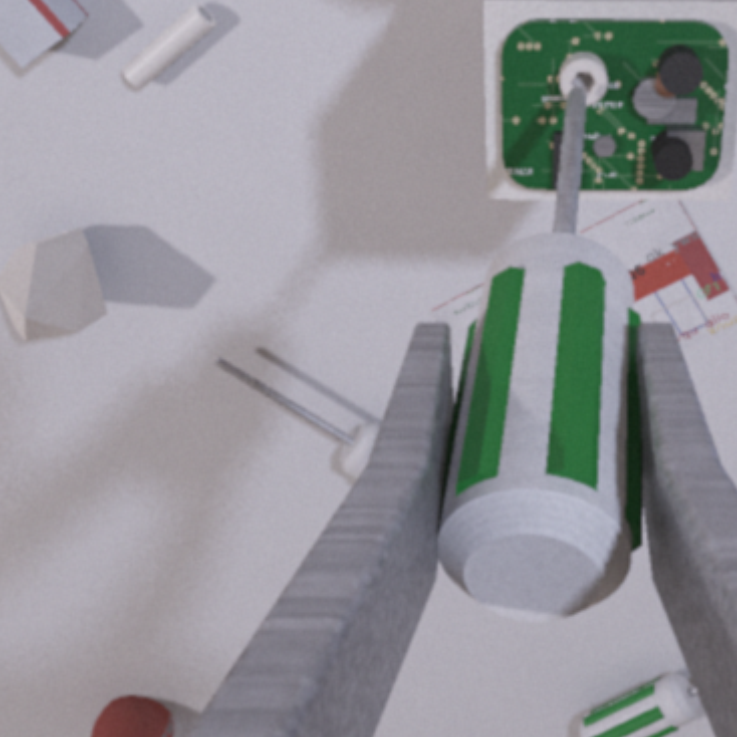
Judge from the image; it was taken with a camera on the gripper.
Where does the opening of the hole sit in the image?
(583, 83)

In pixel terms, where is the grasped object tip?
(577, 95)

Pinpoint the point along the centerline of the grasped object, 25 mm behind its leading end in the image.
(569, 173)

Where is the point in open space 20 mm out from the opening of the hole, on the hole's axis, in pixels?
(587, 121)

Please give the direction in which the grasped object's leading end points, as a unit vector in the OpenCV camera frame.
[0.07, -0.64, 0.77]

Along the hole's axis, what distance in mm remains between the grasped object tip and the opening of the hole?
3.7 mm

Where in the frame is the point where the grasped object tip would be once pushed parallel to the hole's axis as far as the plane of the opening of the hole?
(576, 88)

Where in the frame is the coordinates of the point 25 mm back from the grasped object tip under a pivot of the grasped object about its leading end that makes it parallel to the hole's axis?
(581, 146)

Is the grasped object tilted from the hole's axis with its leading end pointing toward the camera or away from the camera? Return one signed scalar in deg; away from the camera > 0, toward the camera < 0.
-9.9

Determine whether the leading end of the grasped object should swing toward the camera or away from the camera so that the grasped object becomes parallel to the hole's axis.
away

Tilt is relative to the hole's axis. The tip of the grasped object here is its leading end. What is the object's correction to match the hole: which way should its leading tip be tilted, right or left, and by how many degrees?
Left, 4.9 degrees

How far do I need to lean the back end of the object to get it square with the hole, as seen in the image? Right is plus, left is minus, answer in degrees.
4.9°

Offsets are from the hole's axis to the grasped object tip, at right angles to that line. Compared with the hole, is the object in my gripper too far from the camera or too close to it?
It's too far from the camera.

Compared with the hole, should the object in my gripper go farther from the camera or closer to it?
It should go closer to the camera.

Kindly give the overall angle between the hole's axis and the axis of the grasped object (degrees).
11.0
